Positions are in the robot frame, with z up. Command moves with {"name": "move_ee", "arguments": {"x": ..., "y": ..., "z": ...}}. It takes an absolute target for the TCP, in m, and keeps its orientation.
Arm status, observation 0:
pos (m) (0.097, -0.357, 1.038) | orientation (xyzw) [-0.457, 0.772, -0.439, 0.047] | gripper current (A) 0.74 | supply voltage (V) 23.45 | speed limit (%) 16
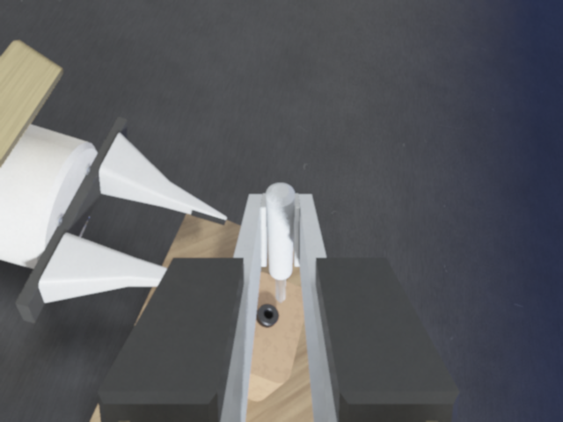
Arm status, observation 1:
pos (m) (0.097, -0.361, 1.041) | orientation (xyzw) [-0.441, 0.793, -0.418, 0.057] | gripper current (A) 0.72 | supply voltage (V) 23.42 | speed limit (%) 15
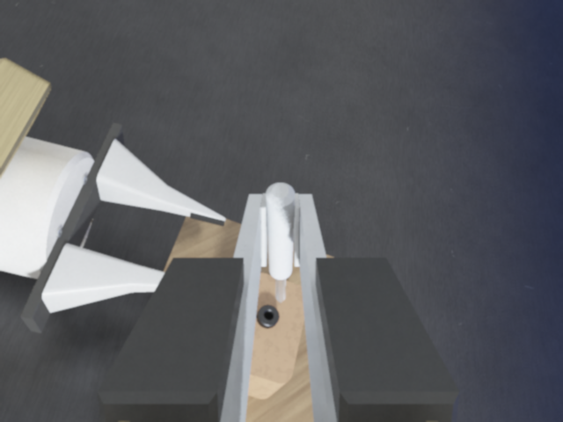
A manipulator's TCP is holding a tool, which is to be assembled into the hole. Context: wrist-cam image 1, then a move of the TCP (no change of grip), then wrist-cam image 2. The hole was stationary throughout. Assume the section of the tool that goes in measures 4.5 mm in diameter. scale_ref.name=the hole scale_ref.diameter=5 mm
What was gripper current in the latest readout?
0.72 A
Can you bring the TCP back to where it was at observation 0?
{"name": "move_ee", "arguments": {"x": 0.097, "y": -0.357, "z": 1.038}}
